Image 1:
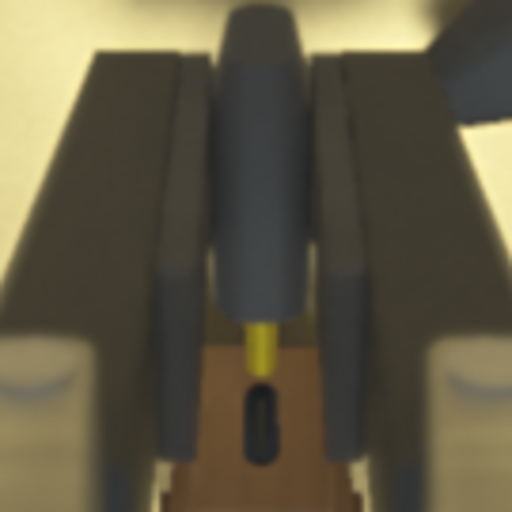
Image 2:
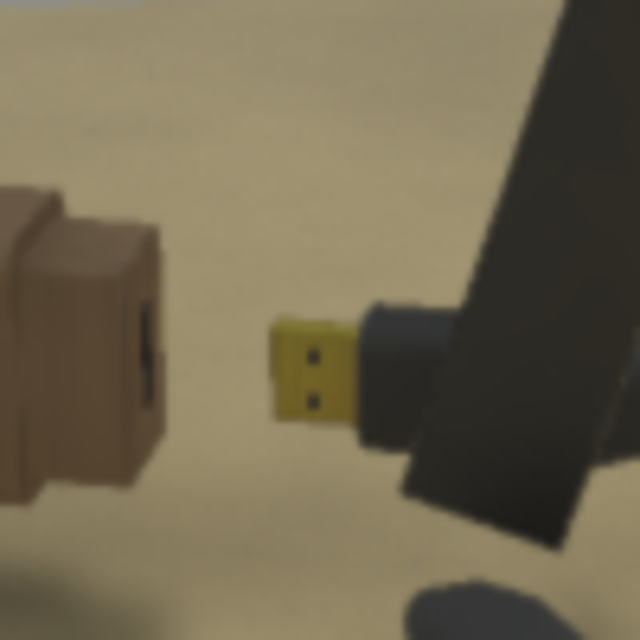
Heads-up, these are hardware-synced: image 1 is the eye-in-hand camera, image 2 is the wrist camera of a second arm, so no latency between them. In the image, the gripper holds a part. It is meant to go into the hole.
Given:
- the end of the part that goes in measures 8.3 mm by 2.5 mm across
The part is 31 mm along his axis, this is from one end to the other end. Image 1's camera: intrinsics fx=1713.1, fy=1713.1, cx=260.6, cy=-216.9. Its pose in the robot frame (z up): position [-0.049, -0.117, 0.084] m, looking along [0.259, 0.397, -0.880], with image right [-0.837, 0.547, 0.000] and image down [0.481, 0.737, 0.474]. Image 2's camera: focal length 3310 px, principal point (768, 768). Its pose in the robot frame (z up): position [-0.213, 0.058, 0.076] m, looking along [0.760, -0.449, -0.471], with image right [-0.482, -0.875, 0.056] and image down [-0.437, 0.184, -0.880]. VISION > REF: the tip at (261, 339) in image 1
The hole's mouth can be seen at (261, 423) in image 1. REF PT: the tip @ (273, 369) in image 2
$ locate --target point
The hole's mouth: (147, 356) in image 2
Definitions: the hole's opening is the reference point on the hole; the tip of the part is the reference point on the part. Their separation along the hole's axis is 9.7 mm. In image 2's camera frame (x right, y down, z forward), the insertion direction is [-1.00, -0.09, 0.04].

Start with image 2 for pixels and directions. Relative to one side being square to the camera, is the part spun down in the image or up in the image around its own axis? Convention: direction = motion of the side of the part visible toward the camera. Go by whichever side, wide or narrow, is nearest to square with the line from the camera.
Down

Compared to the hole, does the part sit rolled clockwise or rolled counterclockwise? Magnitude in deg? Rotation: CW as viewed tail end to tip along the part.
0°

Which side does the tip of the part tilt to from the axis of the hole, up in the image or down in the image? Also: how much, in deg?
0°
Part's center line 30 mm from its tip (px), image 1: (260, 44)
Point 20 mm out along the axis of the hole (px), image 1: (261, 246)
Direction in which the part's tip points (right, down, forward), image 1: [0.00, 0.88, 0.47]
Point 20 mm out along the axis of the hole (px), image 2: (407, 377)
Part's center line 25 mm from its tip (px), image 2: (599, 395)
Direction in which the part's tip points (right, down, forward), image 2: [-1.00, -0.08, 0.04]
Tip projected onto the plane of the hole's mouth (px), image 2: (147, 358)
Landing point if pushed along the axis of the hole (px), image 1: (261, 421)
